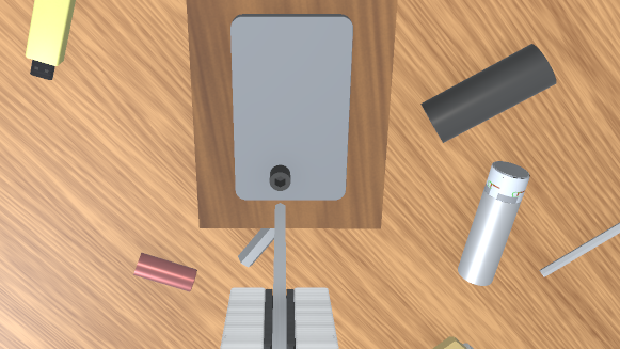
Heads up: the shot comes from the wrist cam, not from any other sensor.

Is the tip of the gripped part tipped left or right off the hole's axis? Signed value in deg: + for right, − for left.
0
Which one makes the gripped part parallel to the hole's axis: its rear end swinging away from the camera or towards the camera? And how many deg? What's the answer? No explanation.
0°
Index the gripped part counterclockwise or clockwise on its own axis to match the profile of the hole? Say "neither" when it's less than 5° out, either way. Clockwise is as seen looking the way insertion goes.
neither
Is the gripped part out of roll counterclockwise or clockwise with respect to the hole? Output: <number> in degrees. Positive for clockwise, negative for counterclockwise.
0
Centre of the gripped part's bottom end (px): (280, 207)
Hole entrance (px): (280, 181)
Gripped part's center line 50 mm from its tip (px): (279, 324)
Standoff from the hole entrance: 1.6 cm
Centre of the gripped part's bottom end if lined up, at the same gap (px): (280, 207)
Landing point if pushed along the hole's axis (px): (280, 181)
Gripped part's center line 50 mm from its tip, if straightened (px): (280, 324)
